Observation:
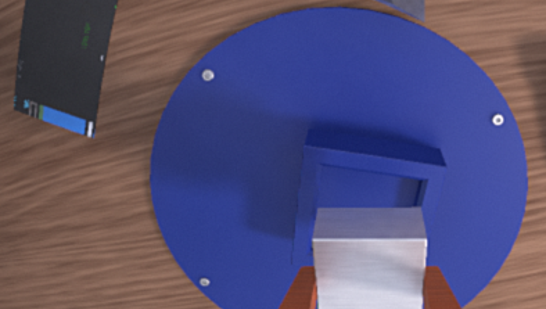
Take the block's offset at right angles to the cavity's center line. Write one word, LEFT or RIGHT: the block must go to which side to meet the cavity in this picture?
LEFT

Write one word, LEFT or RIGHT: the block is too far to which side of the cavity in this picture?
RIGHT

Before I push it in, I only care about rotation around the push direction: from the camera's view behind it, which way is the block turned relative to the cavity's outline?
Counterclockwise

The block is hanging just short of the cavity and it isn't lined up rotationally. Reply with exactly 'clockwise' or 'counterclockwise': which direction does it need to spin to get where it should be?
clockwise

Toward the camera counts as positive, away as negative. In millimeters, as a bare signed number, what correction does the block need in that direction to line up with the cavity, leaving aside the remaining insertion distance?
-4.3

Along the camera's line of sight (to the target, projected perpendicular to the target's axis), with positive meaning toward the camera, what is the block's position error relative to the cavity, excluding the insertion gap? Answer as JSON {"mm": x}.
{"mm": 4.3}

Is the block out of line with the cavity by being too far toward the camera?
Yes
